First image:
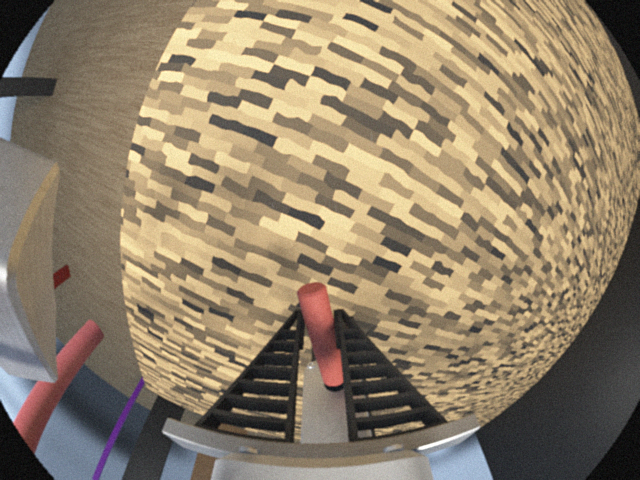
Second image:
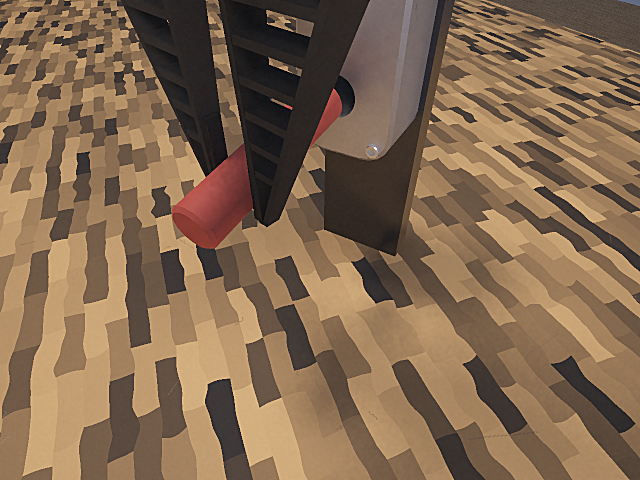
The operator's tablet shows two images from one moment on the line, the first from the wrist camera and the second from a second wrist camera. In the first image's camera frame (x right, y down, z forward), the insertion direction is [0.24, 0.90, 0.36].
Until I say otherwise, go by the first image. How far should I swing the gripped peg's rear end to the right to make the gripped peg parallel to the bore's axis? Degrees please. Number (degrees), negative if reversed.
-4

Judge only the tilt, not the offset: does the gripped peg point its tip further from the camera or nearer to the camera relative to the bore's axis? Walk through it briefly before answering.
If it were straight, the gripped peg would be seen about 34° from end-on
It's seen about 42° from end-on
Its rear end leans 42 - 34 = 8° further from the camera, so its tip points nearer to the camera
Answer: nearer

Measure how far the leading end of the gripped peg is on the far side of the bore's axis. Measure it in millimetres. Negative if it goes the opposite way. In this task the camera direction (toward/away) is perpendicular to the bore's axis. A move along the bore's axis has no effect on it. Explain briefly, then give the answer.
The first image: tip at (334, 378), bore at (335, 381)
The second image: tip at (324, 99), bore at (335, 96)
Let g be the gap along the axis, d the offset away from the first image's camera, and s the offset to the right in the first image
s ≈ 0.2 mm
In the first image it looks 2.1 mm out along the axis: 0.54 g + 0.84 d = 2.1
In the second image it looks -1.2 mm across the axis (down is positive): 0.87 d - 0.49 s = -1.2
Solving: g = 5.9 mm, d = -1.3 mm
Answer: -1.3

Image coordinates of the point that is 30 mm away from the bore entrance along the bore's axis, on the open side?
(323, 352)

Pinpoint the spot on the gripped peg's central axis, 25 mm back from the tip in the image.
(326, 347)

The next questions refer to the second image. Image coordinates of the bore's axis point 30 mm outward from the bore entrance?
(282, 137)

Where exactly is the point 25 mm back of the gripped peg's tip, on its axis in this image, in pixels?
(277, 146)

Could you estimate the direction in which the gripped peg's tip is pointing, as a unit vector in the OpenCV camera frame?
[0.53, -0.68, 0.51]

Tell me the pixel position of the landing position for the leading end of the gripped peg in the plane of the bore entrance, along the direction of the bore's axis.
(333, 92)

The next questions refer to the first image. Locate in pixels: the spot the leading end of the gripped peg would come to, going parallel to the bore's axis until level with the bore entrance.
(336, 383)
